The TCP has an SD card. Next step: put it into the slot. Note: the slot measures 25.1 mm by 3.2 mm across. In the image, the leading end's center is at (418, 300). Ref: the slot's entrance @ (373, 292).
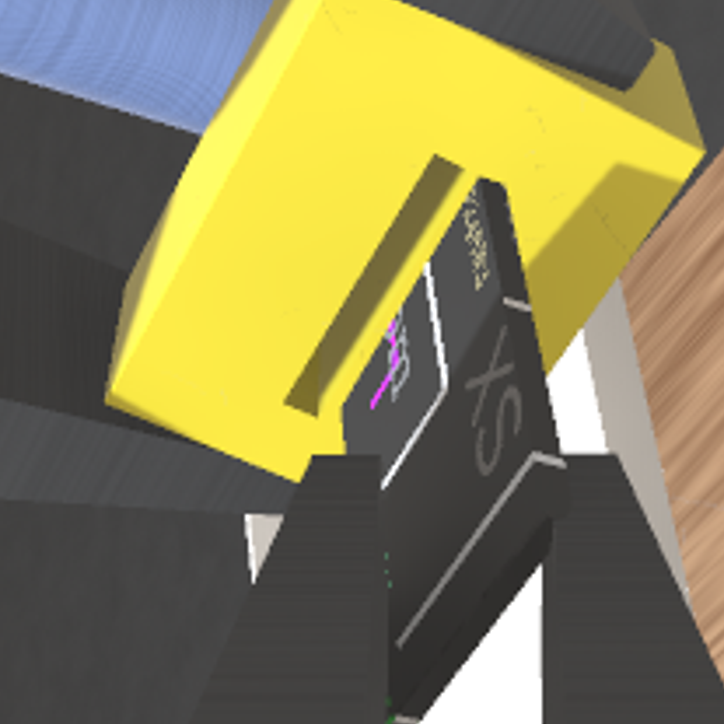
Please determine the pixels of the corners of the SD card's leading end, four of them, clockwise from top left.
(478, 174), (505, 183), (364, 412), (340, 406)
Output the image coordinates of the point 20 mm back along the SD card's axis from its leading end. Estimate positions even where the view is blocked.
(447, 498)
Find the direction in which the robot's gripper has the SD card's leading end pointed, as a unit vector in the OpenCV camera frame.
[-0.11, -0.74, 0.67]
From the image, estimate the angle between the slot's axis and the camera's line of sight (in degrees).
31
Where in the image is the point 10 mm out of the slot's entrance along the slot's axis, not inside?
(374, 364)
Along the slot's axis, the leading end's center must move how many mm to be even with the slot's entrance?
5.2 mm
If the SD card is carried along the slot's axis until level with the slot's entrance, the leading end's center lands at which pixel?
(416, 264)
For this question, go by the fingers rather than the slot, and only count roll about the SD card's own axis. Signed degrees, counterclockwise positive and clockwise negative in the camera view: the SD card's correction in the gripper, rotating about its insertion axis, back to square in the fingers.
27°
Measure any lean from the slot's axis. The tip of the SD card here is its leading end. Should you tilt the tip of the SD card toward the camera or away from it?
away
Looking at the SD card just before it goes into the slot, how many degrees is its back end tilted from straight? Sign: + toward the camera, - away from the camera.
-10°
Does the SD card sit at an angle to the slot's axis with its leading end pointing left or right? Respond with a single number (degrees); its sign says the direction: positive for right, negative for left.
-4
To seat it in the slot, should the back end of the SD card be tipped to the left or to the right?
left
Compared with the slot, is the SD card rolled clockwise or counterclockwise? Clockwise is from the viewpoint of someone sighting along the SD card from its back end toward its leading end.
counterclockwise
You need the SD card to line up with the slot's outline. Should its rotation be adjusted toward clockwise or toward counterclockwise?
It should be adjusted toward clockwise.
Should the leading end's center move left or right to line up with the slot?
left
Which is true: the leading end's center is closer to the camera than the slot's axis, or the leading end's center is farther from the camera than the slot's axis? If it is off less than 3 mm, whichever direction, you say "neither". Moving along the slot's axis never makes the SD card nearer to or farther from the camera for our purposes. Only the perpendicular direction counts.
neither
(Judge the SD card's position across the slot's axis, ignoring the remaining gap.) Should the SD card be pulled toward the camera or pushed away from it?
pushed
